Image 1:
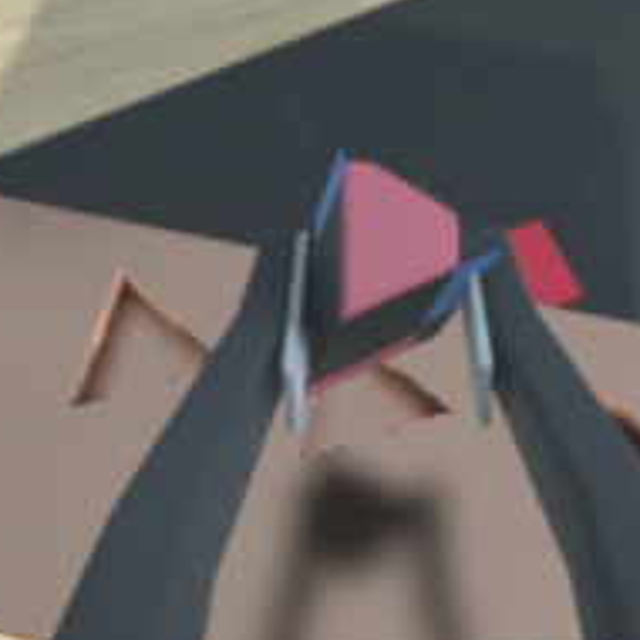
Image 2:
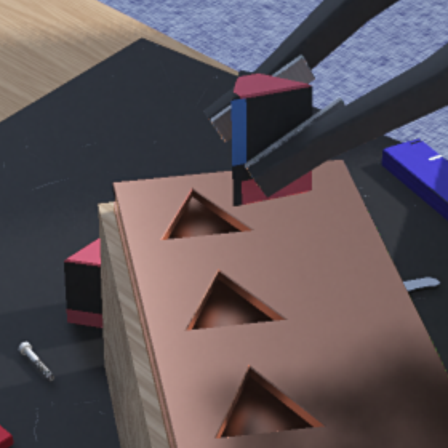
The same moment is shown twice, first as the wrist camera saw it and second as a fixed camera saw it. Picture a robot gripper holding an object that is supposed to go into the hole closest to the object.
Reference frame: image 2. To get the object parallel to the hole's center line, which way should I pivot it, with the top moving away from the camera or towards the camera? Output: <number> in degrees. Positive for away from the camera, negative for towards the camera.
-11.5
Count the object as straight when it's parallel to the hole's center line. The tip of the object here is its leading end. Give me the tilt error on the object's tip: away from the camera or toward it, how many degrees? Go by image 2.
Toward the camera, 11.5°
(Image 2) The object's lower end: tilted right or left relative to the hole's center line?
Right
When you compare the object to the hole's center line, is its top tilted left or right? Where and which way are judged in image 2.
Left
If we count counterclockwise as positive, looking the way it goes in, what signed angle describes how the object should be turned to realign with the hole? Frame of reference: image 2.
-12.8°
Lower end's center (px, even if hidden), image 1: (346, 330)
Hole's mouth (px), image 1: (362, 392)
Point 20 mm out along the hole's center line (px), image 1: (363, 355)
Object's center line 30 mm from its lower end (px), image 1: (386, 255)
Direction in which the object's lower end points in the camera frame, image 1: [-0.23, 0.44, 0.87]
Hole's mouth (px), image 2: (230, 305)
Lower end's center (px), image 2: (261, 191)
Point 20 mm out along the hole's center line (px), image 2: (231, 261)
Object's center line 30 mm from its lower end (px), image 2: (261, 106)
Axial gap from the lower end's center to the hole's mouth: 50 mm
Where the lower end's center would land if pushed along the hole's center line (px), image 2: (256, 305)
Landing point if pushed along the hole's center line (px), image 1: (346, 428)
